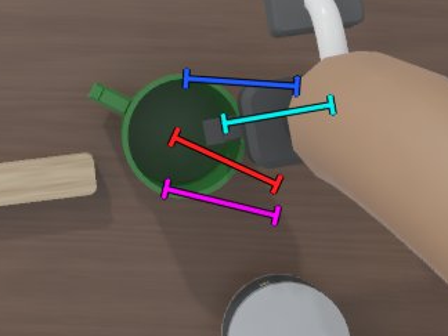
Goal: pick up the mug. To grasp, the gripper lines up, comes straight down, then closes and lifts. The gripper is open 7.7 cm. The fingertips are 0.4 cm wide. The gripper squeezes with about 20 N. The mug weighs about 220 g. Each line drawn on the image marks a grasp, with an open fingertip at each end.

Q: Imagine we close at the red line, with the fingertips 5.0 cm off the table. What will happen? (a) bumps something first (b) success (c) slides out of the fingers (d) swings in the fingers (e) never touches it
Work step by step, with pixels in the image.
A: Open fingertips: (174, 137) and (276, 184)
Way in: clear.
The fingers overlap it by 3.5 cm from their tips.
Width at the pads: 0.3 cm
Once gripped, the pads press on it head-on.
Weight: about 220 g
Center of mass: (171, 129), 4.4 cm horizontally from the middle of where it's gripped
The pads can hold that.
Answer: b
